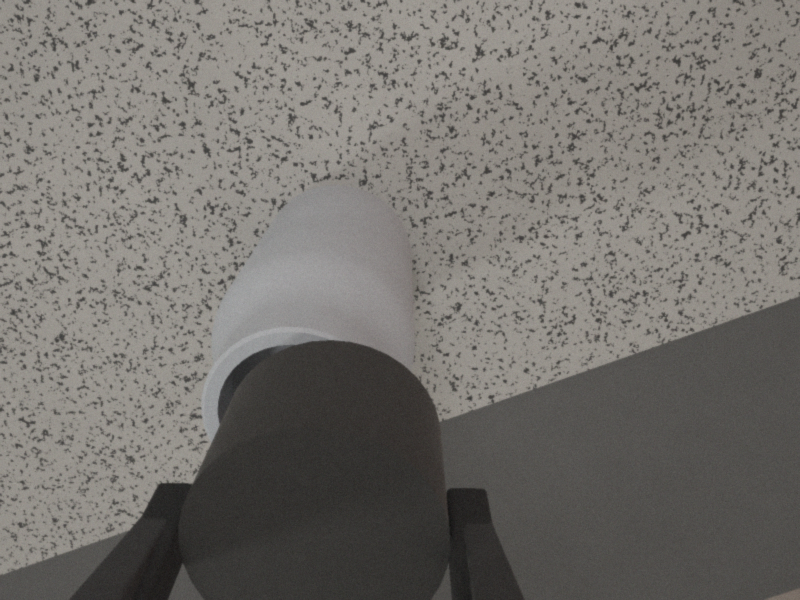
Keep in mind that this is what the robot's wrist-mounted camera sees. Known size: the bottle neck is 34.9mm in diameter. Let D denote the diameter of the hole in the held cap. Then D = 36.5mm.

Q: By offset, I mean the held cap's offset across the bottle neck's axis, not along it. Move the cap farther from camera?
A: No

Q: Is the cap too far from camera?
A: Yes

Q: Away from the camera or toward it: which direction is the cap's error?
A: Away from the camera.

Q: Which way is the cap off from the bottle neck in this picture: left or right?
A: right

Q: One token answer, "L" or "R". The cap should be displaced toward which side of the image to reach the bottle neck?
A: L
